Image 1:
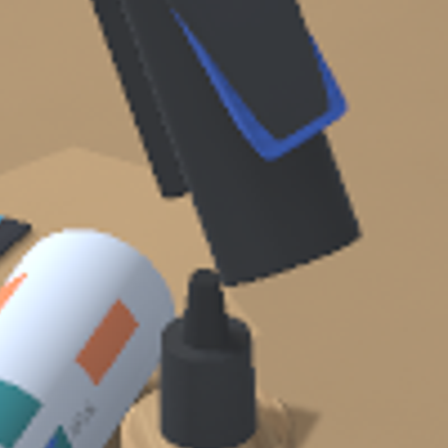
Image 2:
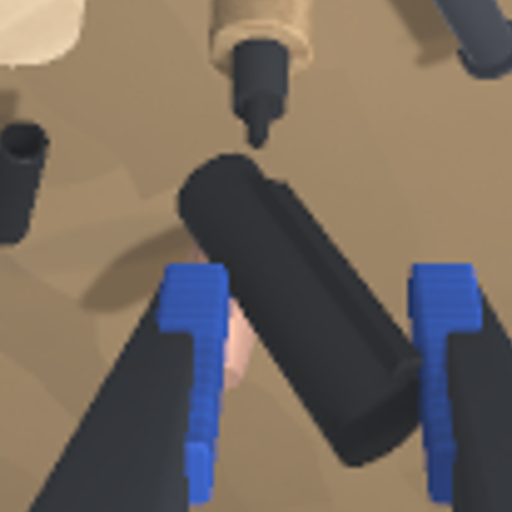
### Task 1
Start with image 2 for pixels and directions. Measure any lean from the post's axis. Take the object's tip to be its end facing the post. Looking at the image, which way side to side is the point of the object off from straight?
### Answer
Left
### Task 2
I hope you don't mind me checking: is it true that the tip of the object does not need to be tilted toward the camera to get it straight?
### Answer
No
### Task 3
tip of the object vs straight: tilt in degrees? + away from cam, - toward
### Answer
+13°
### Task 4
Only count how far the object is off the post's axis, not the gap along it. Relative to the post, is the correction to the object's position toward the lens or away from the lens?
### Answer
Toward the lens
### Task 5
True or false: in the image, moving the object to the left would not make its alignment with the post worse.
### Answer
False
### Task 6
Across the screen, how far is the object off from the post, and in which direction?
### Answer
5.4 mm to the left
